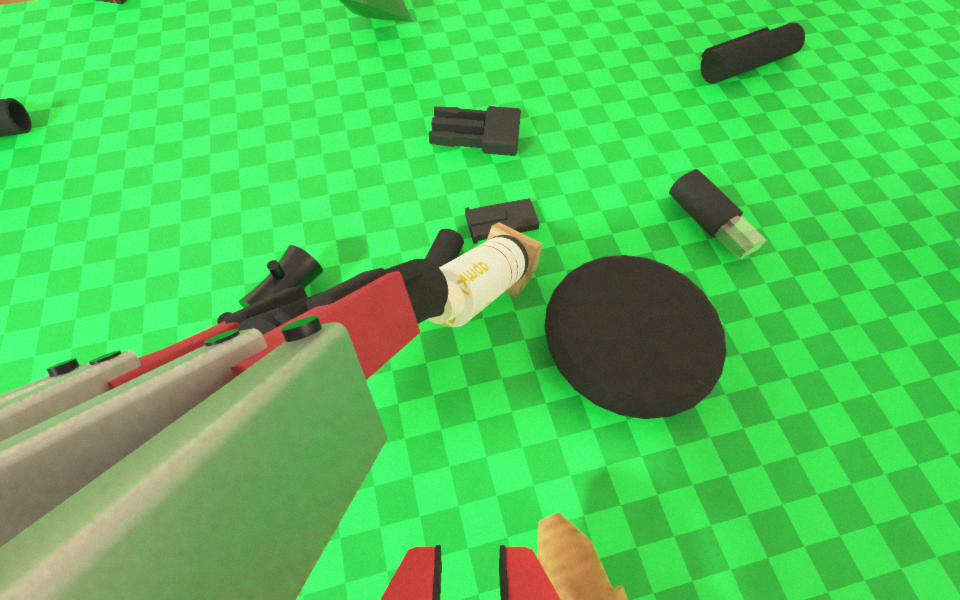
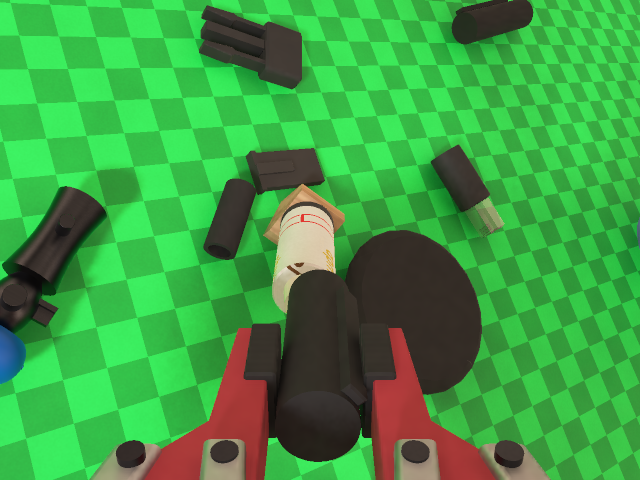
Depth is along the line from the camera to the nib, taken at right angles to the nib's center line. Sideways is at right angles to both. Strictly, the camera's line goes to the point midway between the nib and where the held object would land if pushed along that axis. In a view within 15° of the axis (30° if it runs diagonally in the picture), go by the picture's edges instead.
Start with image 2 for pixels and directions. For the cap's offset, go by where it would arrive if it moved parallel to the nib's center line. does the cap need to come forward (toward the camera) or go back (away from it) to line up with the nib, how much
back, 9 mm

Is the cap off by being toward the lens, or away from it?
Toward the lens, 9 mm.

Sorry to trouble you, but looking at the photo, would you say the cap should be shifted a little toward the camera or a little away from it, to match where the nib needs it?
away

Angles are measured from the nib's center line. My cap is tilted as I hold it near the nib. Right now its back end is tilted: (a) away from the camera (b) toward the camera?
b

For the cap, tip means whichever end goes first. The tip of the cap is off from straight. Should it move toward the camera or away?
toward

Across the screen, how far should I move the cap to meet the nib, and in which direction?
4 mm to the left
